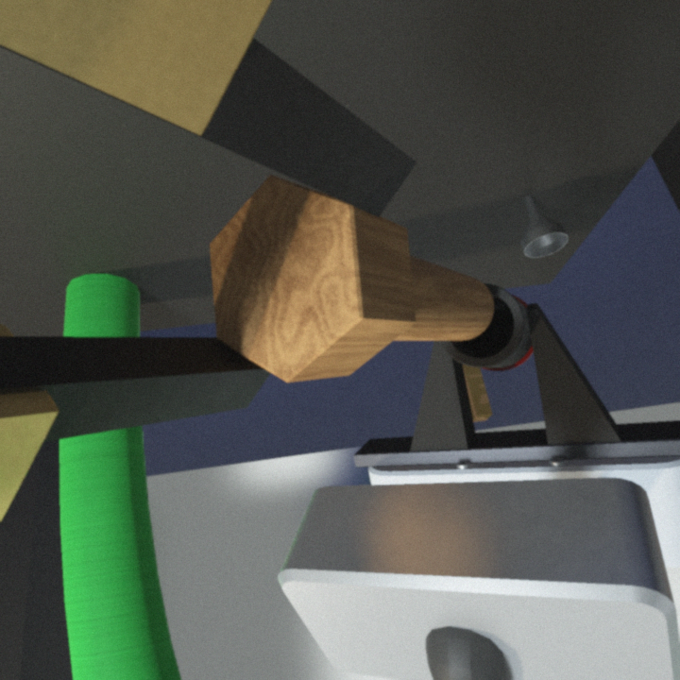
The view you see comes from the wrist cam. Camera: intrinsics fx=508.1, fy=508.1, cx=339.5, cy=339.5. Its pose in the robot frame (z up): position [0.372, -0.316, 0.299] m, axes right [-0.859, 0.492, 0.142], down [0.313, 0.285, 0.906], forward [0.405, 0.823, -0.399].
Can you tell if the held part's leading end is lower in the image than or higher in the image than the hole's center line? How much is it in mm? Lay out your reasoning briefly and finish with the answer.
Tip at [463, 308], hole at [479, 325]
Gap along the axis ≈ 1.6 mm
Pushed straight in, it lands at [464, 308]
Its miss has a component of 17.0 px toward the top of the picture
Scale that way ≈ 2.83 px/mm
Offset = 17.0 / 2.83 = 6.0 mm
Answer: Higher, 6.0 mm

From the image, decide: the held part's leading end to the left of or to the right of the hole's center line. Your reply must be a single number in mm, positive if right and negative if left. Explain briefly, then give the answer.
Tip at [463, 308], hole at [479, 325]
Gap along the axis ≈ 1.6 mm
Pushed straight in, it lands at [464, 308]
Its miss has a component of 15.2 px left
Scale that way ≈ 2.87 px/mm
Offset = 15.2 / 2.87 = 5.3 mm
Answer: -5.3

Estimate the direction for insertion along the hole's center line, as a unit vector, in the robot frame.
[0.00, 0.97, -0.25]

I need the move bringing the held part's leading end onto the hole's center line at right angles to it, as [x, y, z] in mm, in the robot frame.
[-3.3, 1.8, 7.0]

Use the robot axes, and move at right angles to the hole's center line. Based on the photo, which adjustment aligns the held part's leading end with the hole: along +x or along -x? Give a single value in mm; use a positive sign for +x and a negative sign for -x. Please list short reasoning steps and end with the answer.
Move right ≈ 5.3 mm, along [-0.96, 0.07, 0.28]
Move toward the bottom of the picture ≈ 6.0 mm, along [0.29, 0.24, 0.93]
x: 5.3 × -0.96 + 6.0 × 0.29 = -3.3 mm
Answer: -3.3

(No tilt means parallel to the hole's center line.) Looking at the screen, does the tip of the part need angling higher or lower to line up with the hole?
Lower

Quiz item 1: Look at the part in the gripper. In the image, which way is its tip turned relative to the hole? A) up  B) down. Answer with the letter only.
A

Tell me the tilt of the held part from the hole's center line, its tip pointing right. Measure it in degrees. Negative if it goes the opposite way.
5

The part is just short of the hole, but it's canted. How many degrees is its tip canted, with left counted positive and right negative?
-5°

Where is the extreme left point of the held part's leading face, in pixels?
[438, 309]

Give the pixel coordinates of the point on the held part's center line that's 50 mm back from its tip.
[404, 298]

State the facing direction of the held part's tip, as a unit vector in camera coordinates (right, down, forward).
[0.52, 0.00, 0.85]

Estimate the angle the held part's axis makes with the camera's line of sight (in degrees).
18°

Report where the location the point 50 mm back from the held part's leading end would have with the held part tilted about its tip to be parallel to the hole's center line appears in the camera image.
[420, 288]
